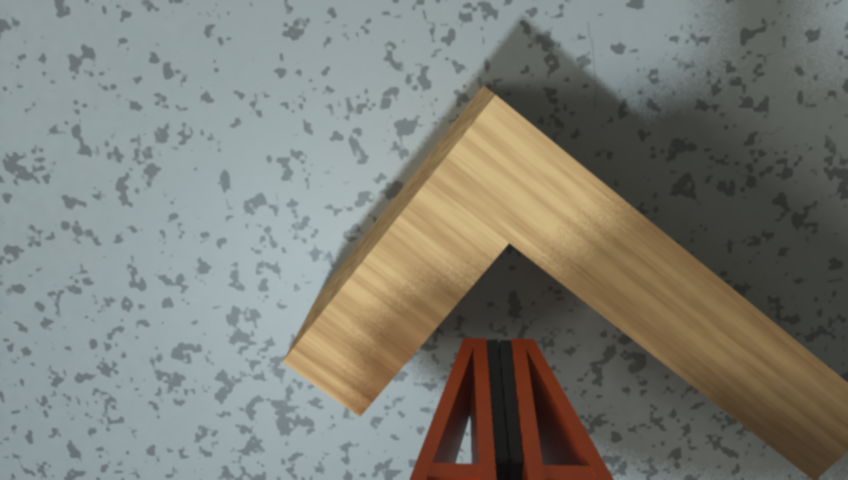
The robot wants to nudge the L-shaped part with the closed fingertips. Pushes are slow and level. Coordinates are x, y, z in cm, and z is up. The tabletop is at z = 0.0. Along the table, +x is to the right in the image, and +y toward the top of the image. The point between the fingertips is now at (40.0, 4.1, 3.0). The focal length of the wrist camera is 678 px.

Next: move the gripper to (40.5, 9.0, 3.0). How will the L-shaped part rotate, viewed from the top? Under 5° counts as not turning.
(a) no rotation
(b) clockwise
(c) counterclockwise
b

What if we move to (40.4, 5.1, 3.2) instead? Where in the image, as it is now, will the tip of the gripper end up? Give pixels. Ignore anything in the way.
(518, 325)
